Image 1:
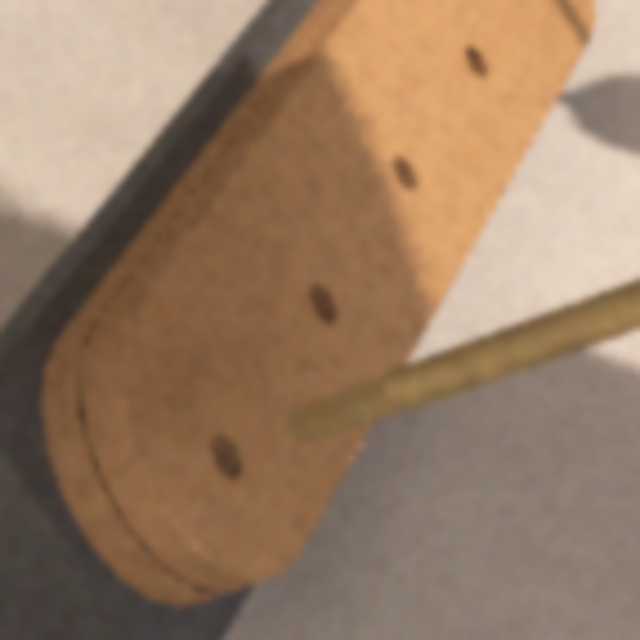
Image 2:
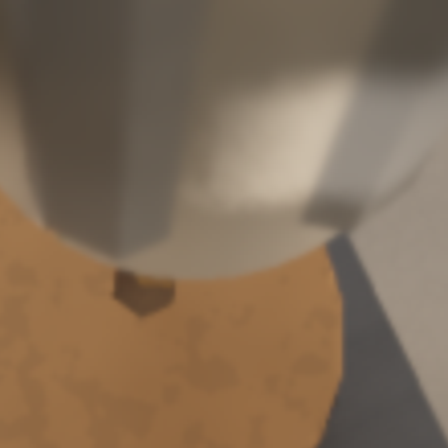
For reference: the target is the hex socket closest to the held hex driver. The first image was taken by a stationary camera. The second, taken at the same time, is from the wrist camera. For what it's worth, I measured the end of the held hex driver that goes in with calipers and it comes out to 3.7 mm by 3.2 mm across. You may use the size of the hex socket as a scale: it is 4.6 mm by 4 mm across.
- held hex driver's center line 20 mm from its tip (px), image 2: [167, 180]
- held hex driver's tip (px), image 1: [298, 426]
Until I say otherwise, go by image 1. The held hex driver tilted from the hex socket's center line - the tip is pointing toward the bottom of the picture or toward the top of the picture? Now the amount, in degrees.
1 deg up
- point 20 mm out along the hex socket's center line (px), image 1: [422, 381]
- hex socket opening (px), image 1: [226, 456]
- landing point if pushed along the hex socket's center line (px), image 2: [157, 284]
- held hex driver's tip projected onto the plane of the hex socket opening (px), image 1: [220, 456]
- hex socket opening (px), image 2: [144, 282]
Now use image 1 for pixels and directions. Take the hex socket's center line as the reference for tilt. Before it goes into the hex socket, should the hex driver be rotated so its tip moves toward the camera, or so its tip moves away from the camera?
It should be rotated so its tip moves toward the camera.
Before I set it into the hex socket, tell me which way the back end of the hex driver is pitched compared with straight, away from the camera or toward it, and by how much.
Toward the camera by 2°
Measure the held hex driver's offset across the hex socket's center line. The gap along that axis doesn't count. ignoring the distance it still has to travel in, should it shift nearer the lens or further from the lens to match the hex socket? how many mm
further from the lens, 0.9 mm
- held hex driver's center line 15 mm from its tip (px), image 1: [448, 372]
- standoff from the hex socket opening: 8.3 mm
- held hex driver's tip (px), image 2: [156, 260]
